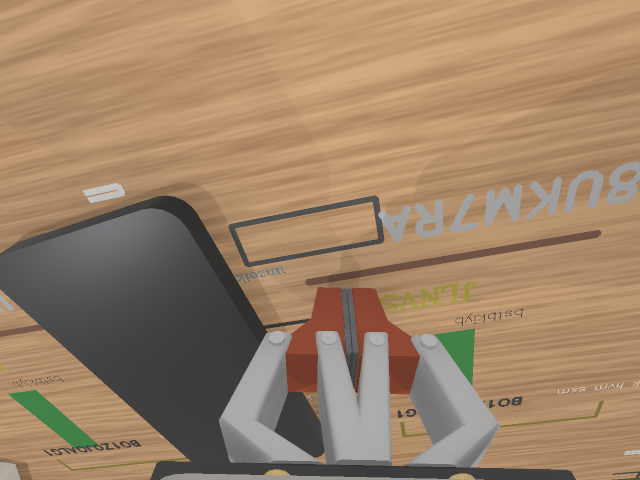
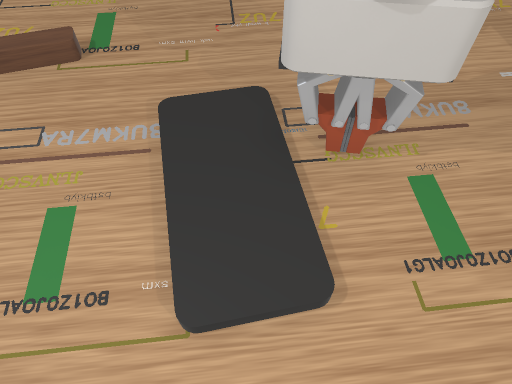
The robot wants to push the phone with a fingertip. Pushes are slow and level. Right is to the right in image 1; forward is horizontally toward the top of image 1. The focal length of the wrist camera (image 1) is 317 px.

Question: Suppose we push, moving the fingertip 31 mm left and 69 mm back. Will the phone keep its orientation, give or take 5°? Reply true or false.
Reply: false
